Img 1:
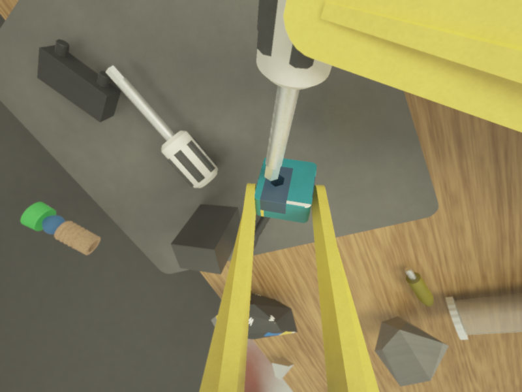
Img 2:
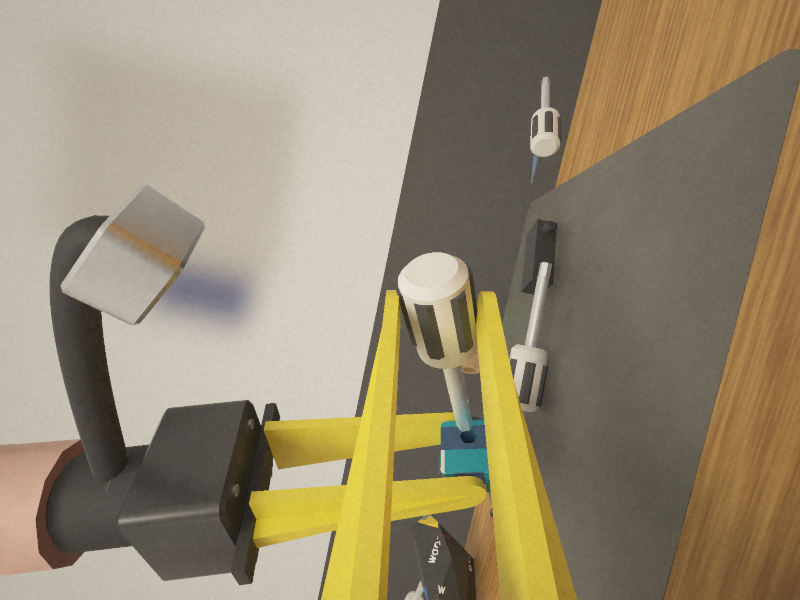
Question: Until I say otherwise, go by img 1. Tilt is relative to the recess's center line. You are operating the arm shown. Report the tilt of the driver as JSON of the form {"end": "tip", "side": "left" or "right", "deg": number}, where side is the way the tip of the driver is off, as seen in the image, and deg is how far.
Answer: {"end": "tip", "side": "left", "deg": 7}
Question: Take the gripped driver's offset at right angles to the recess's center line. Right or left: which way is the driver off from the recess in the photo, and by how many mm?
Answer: Left, 2.9 mm
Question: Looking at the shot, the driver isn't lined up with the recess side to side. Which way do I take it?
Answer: Right
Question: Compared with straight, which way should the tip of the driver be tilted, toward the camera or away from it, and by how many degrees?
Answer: Toward the camera, 3°
